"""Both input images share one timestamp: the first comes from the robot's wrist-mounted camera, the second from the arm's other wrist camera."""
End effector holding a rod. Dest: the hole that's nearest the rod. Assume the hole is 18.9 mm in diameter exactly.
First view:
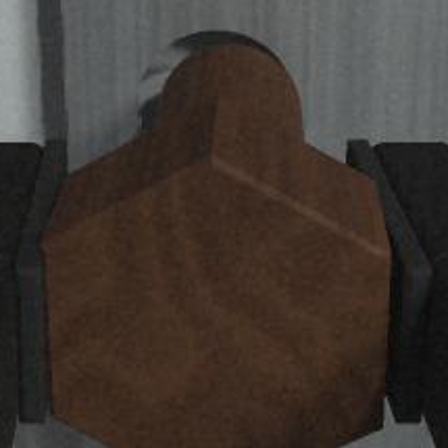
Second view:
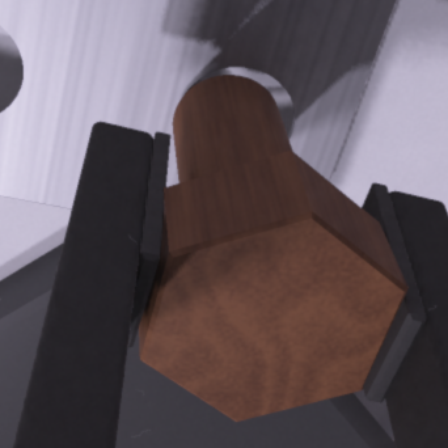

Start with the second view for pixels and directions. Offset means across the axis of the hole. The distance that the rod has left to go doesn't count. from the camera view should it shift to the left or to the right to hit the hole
to the right
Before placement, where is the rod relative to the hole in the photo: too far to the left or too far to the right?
It's too far to the left.
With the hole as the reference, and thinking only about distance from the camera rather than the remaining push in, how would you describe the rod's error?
Closer to the camera than the target
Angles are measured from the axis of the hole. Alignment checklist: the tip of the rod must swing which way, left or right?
right
